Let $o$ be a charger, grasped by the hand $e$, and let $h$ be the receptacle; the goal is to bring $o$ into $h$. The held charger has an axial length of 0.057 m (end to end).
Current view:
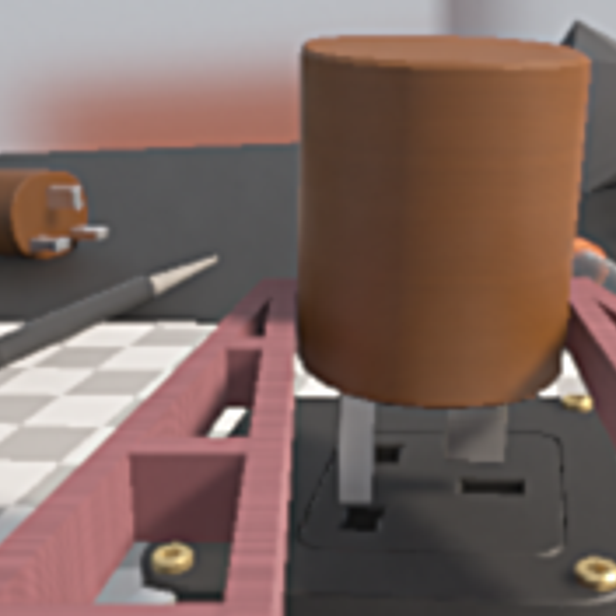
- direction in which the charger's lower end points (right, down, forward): [-0.02, 0.96, 0.29]
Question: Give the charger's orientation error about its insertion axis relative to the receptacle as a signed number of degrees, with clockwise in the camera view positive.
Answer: -11°
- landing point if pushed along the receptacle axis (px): [421, 494]
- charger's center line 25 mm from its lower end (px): [427, 287]
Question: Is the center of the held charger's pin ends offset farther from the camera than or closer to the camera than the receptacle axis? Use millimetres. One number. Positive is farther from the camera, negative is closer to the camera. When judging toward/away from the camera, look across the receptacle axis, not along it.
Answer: -3.3
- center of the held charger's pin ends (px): [419, 457]
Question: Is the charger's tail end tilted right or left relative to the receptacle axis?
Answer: right
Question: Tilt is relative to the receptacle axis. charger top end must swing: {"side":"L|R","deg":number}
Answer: {"side":"L","deg":5}
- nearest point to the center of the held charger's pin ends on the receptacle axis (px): [437, 447]
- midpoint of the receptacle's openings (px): [438, 484]
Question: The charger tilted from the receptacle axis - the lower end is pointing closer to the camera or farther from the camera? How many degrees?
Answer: 3° farther
